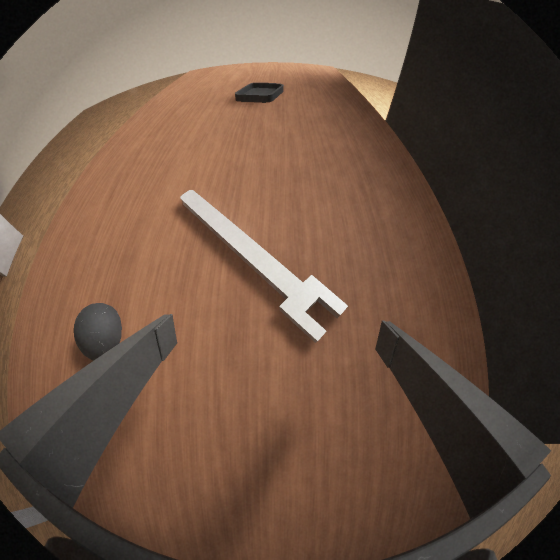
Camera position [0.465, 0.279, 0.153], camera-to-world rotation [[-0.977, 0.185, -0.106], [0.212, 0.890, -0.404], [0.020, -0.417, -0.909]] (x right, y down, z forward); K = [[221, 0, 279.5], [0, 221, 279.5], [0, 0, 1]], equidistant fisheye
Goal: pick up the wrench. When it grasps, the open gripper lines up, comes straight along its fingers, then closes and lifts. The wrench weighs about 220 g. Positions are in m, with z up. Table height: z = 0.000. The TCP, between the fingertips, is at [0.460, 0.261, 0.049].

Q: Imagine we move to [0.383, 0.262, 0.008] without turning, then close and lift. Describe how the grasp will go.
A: A finger hits the wrench on the way in.

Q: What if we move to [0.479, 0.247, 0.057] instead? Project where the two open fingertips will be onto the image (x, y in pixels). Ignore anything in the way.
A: [136, 303] and [341, 312]

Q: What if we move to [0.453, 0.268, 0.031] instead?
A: [200, 344] and [379, 348]
